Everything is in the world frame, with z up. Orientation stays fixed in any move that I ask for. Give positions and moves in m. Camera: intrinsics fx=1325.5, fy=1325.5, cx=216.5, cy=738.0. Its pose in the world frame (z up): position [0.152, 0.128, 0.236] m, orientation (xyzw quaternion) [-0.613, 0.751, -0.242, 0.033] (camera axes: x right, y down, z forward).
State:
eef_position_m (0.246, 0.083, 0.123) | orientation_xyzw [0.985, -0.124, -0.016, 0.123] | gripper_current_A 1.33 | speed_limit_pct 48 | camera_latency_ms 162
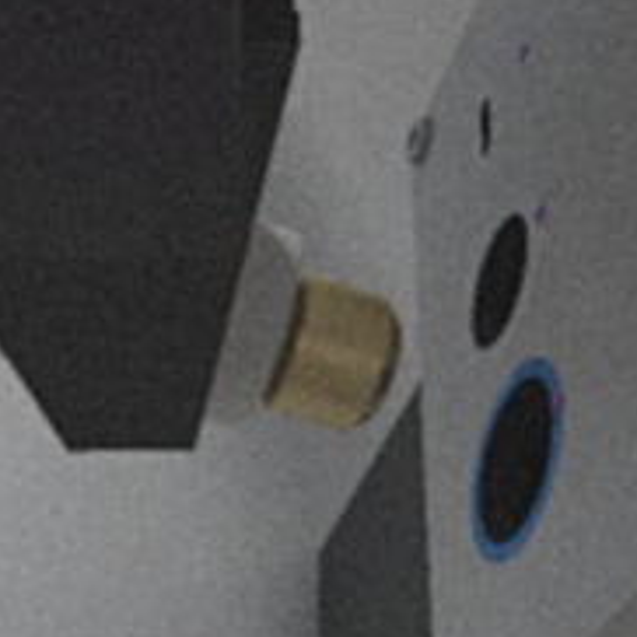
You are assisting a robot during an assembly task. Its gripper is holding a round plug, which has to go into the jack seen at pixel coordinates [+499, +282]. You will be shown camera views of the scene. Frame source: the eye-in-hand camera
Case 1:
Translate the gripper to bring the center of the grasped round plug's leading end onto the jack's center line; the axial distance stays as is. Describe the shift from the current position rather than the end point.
(0.013, -0.004, 0.003)
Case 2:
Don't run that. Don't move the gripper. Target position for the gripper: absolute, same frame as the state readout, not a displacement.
(0.246, 0.083, 0.123)
